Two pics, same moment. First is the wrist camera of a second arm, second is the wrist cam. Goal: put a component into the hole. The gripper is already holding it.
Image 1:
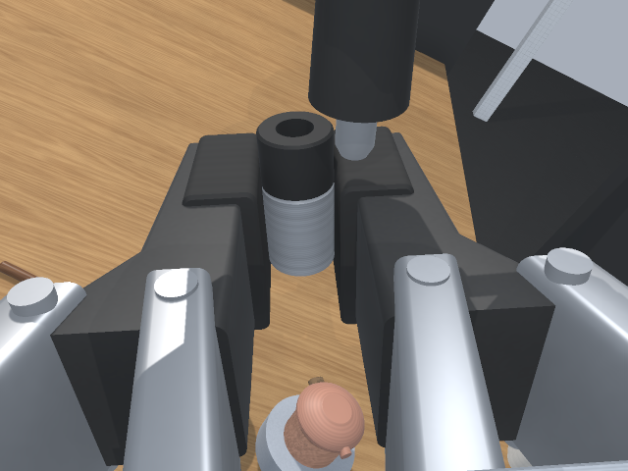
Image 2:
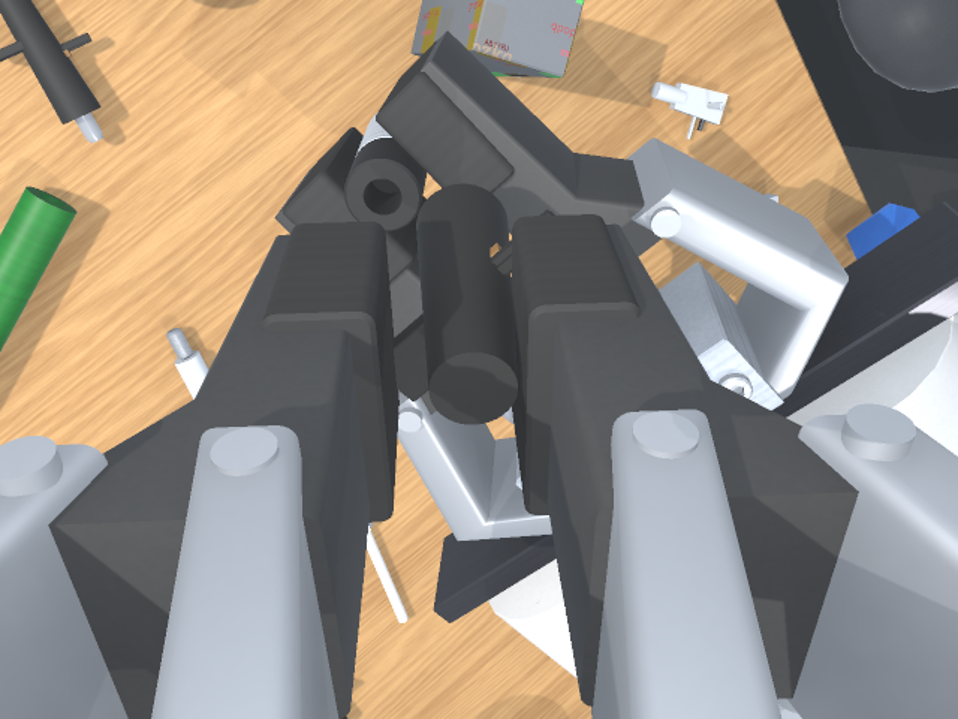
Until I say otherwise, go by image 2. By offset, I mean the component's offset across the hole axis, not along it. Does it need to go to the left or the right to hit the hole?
left

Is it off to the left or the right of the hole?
right

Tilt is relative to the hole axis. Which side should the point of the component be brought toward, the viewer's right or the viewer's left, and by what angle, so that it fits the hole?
The viewer's right, 4°

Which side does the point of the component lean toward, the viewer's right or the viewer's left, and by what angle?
The viewer's left, 4°

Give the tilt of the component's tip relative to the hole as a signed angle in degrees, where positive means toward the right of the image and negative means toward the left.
-4°
